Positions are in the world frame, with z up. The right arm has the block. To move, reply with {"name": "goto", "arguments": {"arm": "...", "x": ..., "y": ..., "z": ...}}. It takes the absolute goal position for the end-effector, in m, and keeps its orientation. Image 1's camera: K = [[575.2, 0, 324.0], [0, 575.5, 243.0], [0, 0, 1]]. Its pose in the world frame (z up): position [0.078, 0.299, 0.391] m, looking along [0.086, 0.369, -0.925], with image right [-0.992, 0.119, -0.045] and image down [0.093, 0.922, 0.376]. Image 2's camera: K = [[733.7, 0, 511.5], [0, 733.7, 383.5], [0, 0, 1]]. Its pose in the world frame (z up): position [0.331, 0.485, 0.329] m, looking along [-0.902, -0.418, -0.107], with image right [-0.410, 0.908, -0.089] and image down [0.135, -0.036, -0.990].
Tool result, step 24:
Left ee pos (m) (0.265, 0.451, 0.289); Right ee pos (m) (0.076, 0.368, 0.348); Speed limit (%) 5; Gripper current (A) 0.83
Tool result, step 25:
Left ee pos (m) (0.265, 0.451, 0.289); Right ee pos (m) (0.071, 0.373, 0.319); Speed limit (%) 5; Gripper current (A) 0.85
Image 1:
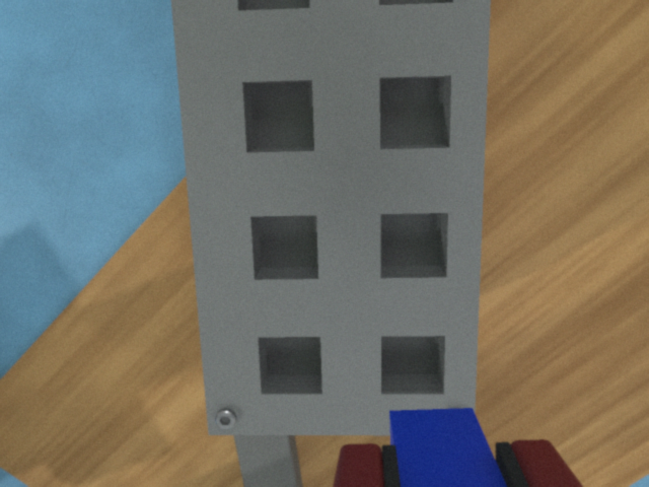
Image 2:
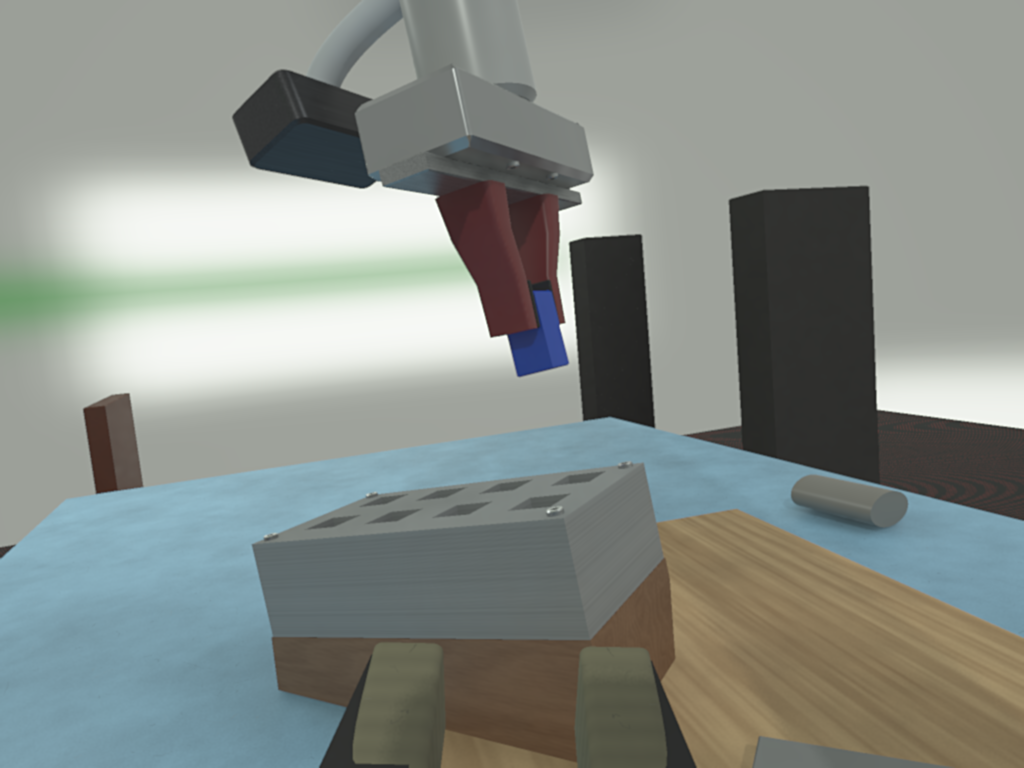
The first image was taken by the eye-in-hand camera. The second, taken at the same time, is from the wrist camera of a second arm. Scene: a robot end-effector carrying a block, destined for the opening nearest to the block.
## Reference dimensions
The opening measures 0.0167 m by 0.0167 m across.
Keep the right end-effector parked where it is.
{"name": "goto", "arguments": {"arm": "right", "x": 0.071, "y": 0.373, "z": 0.319}}

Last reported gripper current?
0.85 A

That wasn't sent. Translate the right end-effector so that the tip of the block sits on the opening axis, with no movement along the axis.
{"name": "goto", "arguments": {"arm": "right", "x": 0.071, "y": 0.377, "z": 0.320}}
